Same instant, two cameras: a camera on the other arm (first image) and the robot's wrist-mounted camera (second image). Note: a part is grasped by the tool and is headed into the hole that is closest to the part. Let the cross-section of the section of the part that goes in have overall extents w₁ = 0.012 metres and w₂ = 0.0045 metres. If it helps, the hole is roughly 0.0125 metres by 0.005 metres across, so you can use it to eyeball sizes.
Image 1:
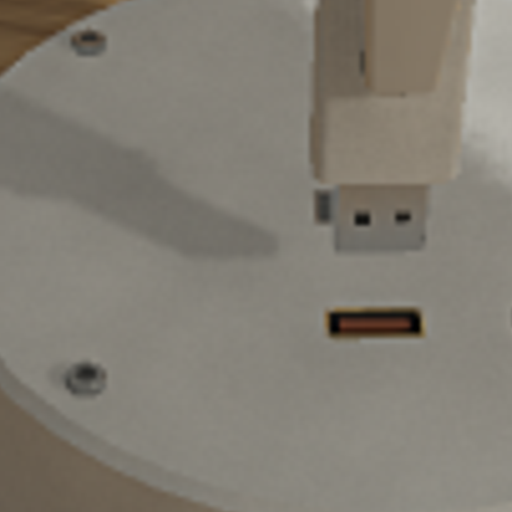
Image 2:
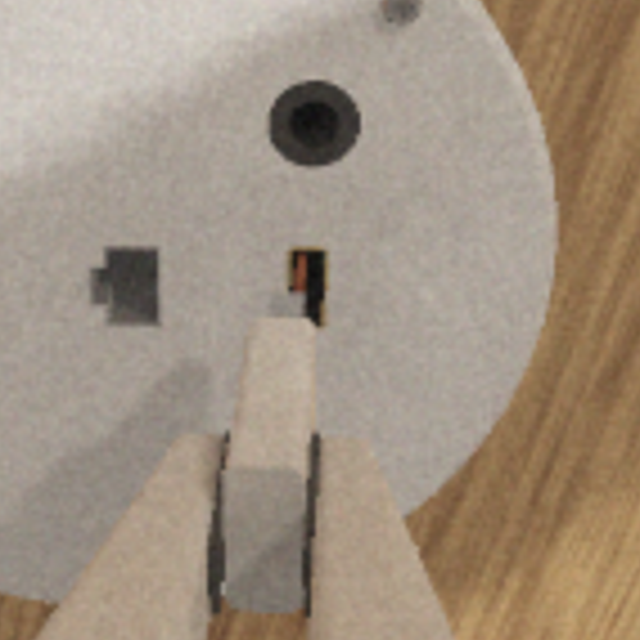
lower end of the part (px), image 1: [377, 243]
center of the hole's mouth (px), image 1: [375, 323]
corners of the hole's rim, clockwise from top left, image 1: [327, 311], [418, 310], [422, 335], [330, 336]
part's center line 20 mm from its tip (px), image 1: [386, 114]
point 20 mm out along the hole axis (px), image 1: [385, 207]
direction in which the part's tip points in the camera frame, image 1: [-0.10, 0.77, 0.63]
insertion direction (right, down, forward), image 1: [-0.11, 0.71, 0.69]
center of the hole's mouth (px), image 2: [306, 289]
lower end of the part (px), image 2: [287, 330]
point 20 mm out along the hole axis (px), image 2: [313, 364]
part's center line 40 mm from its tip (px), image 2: [266, 525]
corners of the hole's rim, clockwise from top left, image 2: [290, 250], [326, 250], [322, 326], [287, 326]
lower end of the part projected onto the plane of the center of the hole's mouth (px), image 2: [285, 290]
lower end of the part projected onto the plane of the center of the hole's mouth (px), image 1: [371, 308]
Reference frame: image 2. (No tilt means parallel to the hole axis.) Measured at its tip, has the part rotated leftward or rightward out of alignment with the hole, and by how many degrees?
Rightward, 5°
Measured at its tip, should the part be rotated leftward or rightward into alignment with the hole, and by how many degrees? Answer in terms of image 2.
Leftward, 5°
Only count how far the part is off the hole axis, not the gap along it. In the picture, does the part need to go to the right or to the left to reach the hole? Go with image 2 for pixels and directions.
It needs to go to the right.
